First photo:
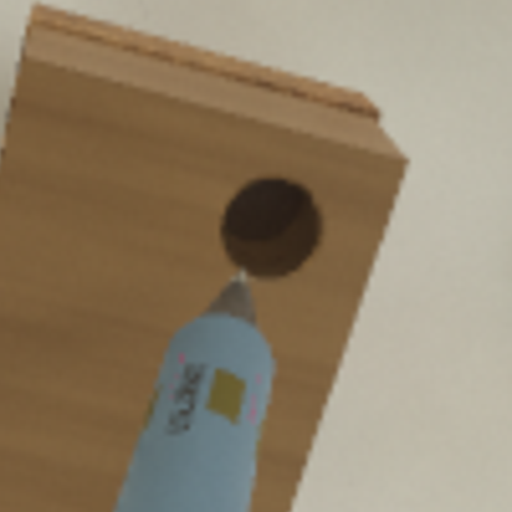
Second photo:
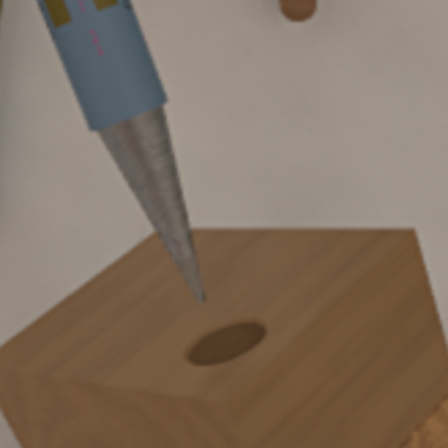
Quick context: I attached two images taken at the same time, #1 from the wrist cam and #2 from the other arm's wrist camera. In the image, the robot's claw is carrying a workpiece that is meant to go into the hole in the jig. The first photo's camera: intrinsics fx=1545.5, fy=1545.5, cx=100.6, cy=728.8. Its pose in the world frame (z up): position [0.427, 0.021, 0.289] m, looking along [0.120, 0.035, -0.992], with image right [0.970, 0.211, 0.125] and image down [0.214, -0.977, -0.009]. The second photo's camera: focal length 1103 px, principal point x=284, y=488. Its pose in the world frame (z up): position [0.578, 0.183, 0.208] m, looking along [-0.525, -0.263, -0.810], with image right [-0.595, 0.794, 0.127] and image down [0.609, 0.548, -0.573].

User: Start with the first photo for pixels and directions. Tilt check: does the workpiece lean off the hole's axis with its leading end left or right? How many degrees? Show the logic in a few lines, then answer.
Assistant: Leading end at x=241, y=274
50 mm back along its center line: x=205, y=419
If it were straight, that would be at x=271, y=382
The difference has a component of 63.5 px left
At about 8.17 px/mm, that's 63.5 / 8.17 = 7.8 mm
Its back end leans asin(7.8 / 50) = 9° that way, so its leading end points right
=> right, 9°

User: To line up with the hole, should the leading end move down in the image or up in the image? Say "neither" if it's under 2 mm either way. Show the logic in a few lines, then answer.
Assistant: Leading end at x=241, y=274, hole at x=270, y=230
Gap along the axis ≈ 6.0 mm
Pushed straight in, it lands at x=239, y=264
Its miss has a component of 33.8 px down in the image
Scale that way ≈ 6.73 px/mm
Offset = 33.8 / 6.73 = 5.0 mm
=> up

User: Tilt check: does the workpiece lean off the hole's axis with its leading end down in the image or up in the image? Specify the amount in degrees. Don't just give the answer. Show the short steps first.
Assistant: Leading end at x=241, y=274
50 mm back along its center line: x=205, y=419
If it were straight, that would be at x=271, y=382
The difference has a component of 39.7 px down in the image
At about 7.91 px/mm, that's 39.7 / 7.91 = 5.0 mm
Its back end leans asin(5.0 / 50) = 6° that way, so its leading end points up in the image
=> up, 6°

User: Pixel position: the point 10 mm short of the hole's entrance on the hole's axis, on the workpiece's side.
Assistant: x=276, y=247

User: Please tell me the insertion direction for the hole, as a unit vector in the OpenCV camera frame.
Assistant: [0.01, -0.51, 0.86]

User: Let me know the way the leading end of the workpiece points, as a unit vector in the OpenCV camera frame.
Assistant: [0.16, -0.59, 0.79]

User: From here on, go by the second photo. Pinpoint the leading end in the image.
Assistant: x=202, y=301

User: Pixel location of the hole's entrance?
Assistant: x=225, y=340

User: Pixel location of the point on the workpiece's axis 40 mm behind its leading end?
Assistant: x=115, y=80

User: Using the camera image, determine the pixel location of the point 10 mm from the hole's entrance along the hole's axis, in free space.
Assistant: x=205, y=292

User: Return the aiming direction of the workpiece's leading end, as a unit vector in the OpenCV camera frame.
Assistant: [0.34, 0.86, 0.38]

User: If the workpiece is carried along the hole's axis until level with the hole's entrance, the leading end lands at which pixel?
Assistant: x=213, y=329
